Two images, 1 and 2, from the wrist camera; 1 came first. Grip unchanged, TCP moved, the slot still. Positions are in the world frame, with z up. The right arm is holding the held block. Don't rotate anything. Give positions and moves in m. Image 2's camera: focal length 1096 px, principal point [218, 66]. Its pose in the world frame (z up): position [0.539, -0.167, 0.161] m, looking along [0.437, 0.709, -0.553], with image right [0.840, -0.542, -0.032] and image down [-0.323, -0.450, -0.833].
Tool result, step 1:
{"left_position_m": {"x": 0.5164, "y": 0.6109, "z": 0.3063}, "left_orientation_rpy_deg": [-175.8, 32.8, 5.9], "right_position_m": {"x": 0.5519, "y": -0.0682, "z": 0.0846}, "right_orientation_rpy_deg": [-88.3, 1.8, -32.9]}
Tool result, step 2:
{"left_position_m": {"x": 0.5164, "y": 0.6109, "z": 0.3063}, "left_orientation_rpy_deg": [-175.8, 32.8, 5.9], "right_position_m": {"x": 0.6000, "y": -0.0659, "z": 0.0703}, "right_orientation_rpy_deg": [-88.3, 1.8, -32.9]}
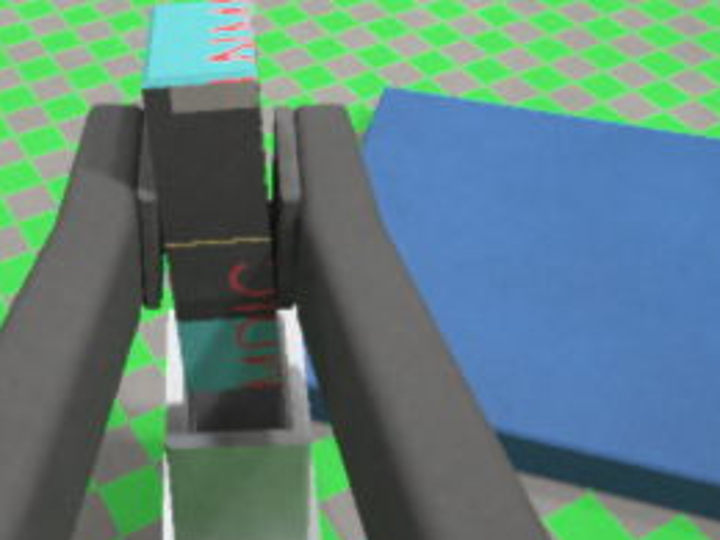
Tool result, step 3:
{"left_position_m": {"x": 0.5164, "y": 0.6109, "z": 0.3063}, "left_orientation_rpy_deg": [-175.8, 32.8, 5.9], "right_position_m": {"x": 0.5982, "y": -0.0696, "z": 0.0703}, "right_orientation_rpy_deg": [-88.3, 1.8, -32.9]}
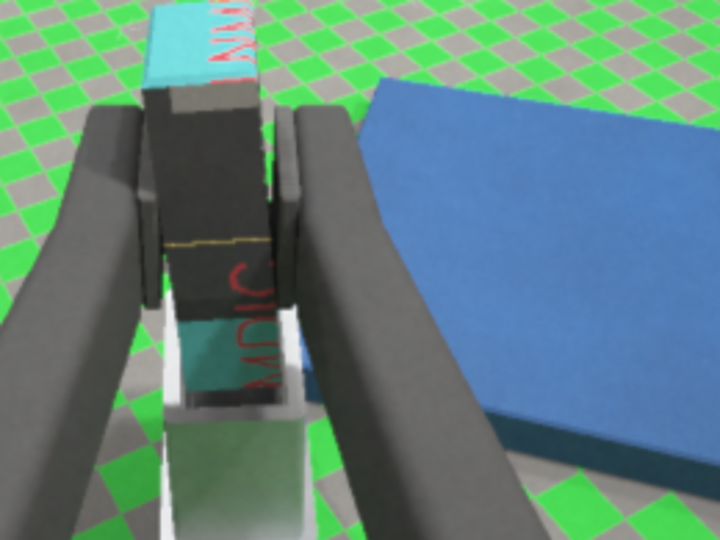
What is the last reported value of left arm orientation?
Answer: [-175.8, 32.8, 5.9]
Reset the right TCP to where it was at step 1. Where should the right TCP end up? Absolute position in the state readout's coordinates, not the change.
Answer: {"x": 0.5519, "y": -0.0682, "z": 0.0846}
